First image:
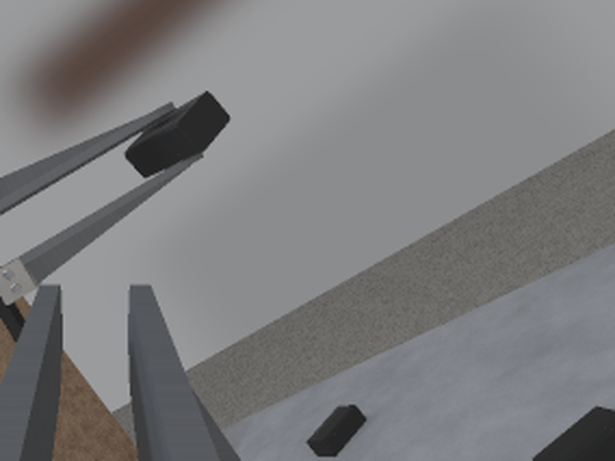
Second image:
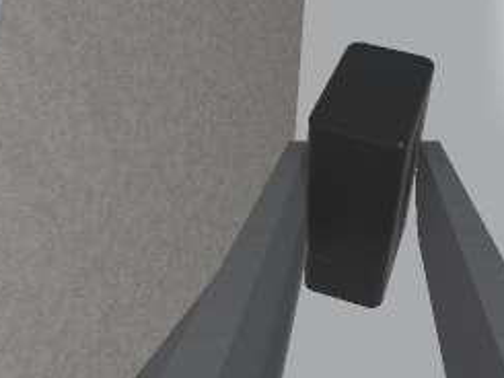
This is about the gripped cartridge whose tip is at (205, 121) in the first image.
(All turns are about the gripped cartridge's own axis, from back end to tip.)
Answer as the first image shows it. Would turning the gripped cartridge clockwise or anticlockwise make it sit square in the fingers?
Clockwise
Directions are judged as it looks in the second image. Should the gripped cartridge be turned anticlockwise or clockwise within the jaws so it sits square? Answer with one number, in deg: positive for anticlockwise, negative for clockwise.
16
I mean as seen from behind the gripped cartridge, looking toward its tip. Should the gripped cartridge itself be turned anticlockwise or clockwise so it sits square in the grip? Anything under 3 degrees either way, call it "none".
Anticlockwise
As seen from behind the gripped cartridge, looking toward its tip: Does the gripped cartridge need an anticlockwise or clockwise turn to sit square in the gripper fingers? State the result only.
Anticlockwise
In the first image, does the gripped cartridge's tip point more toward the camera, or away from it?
Toward
